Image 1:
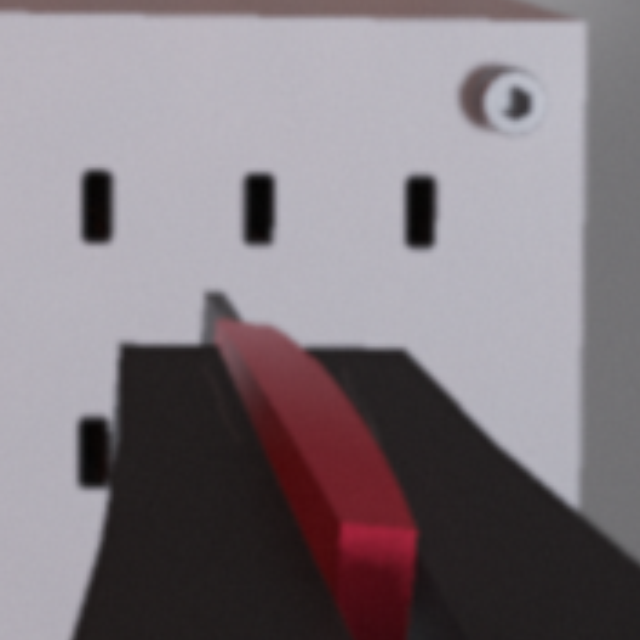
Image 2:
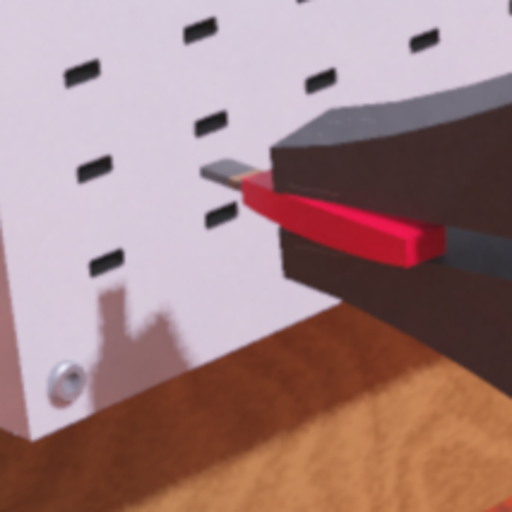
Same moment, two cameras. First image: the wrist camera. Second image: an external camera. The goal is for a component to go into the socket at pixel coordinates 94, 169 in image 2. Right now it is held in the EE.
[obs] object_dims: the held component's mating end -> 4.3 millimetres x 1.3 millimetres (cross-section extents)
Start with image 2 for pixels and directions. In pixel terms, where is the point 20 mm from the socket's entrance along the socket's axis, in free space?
(208, 206)
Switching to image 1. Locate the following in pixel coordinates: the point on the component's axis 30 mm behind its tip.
(348, 553)
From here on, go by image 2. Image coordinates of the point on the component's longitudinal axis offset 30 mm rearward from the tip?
(401, 236)
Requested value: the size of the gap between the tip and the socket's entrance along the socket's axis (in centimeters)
1.89 cm
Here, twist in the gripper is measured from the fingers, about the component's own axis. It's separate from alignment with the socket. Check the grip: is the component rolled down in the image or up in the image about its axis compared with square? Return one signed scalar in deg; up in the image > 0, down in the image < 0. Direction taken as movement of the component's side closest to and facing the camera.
4
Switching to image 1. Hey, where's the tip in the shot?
(211, 325)
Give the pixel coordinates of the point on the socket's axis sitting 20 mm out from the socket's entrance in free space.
(155, 294)
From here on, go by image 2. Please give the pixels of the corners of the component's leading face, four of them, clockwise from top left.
(198, 166), (228, 156), (228, 168), (198, 177)
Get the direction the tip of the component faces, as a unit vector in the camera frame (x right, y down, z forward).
[-0.72, -0.24, 0.65]
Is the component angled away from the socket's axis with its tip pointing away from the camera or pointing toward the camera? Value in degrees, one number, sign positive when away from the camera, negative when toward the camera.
-1
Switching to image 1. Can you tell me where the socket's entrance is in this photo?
(97, 206)
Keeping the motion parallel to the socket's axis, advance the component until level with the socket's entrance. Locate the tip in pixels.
(148, 237)
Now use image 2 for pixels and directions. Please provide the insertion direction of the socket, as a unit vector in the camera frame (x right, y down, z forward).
[-0.72, -0.20, 0.67]
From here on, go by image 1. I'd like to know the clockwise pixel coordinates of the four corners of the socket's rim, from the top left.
(84, 172), (111, 172), (110, 241), (83, 241)
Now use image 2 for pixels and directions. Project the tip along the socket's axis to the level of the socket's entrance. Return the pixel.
(105, 133)
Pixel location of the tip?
(213, 167)
